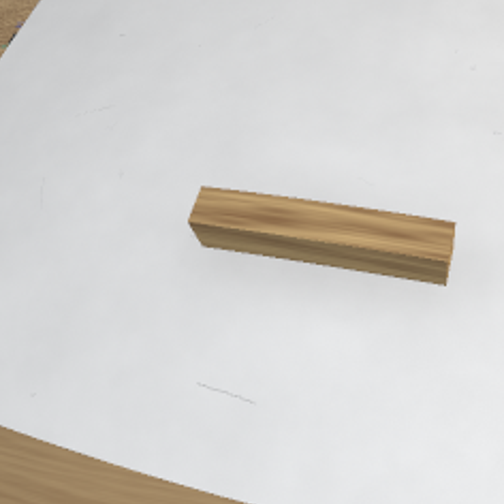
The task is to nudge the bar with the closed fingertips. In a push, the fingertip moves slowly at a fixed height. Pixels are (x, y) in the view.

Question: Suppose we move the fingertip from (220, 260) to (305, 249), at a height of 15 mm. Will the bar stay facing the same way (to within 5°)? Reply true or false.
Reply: true
